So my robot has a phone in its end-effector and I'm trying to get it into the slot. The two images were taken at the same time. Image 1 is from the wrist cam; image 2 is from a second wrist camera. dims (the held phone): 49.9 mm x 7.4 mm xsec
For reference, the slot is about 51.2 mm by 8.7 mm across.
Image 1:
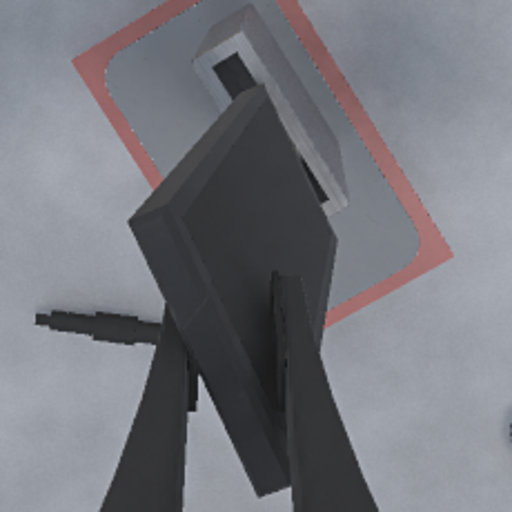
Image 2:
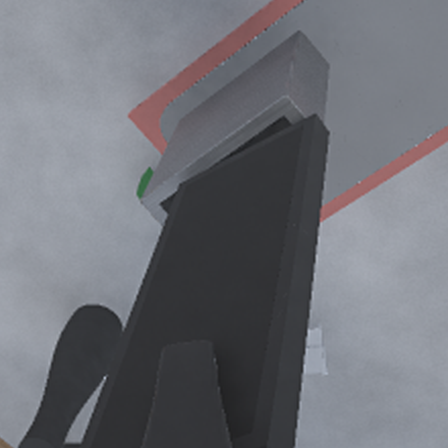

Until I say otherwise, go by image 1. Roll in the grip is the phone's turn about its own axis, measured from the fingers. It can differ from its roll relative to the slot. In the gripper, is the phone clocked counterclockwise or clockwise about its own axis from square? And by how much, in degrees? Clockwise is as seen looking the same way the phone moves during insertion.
counterclockwise, 26°
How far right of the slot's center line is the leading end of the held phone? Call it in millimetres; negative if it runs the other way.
5.7
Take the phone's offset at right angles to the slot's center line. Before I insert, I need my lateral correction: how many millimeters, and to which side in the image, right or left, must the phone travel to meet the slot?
5.7 mm, left
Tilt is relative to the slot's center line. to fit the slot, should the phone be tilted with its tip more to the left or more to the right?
left
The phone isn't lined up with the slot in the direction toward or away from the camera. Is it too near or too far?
Too far
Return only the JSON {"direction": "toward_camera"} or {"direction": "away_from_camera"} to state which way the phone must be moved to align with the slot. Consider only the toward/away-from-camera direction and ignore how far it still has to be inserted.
{"direction": "toward_camera"}
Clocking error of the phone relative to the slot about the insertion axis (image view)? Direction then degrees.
CW 6 deg
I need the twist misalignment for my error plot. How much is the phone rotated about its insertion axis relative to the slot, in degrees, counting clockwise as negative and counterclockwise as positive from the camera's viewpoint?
-6°
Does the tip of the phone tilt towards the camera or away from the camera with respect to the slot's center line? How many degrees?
away, 2°
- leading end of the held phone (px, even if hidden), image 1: [289, 165]
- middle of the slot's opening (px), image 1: [270, 133]
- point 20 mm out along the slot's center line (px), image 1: [269, 152]
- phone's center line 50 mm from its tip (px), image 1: [267, 219]
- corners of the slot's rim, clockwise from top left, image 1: [211, 66], [236, 51], [329, 199], [303, 214]
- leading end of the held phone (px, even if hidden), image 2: [252, 156]
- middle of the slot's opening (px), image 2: [227, 171]
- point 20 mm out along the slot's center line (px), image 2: [218, 202]
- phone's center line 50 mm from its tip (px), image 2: [225, 260]
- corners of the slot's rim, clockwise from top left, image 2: [158, 204], [283, 114], [302, 136], [176, 223]
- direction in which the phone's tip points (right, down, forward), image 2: [0.20, -0.48, 0.86]
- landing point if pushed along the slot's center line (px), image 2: [253, 153]
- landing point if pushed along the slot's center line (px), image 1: [289, 162]
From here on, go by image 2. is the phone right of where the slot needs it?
yes
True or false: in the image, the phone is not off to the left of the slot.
True
